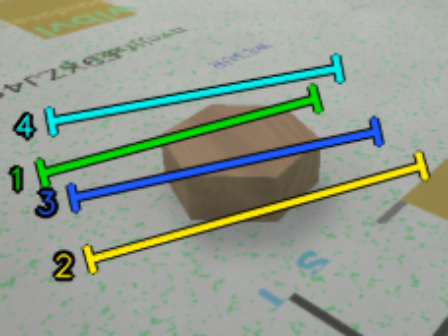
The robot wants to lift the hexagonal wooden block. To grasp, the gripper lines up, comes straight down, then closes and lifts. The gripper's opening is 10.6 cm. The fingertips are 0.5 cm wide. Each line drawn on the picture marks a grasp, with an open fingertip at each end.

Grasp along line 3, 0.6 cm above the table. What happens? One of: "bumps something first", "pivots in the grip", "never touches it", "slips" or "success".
success
